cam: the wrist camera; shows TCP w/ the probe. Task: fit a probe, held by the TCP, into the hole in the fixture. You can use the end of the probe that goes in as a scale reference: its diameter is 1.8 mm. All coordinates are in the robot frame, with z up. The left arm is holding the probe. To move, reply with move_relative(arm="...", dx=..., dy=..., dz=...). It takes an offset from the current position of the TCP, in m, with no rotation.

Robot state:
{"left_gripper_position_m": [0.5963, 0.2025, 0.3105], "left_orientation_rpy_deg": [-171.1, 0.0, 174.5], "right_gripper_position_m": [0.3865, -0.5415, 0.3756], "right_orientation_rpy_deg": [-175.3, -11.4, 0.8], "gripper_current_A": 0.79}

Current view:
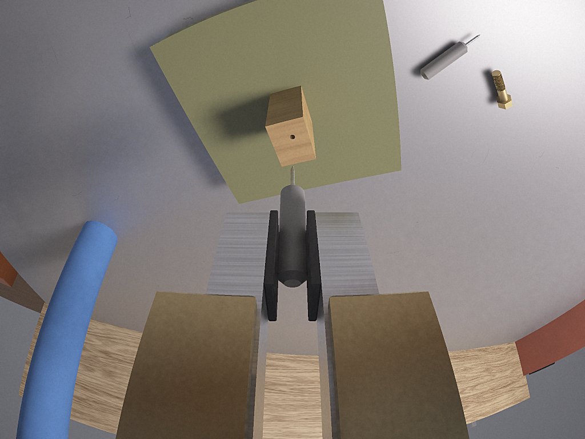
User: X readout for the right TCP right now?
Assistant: 0.3865

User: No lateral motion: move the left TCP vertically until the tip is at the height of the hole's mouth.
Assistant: move_relative(arm="left", dx=0.0000, dy=0.0000, dz=-0.0224)
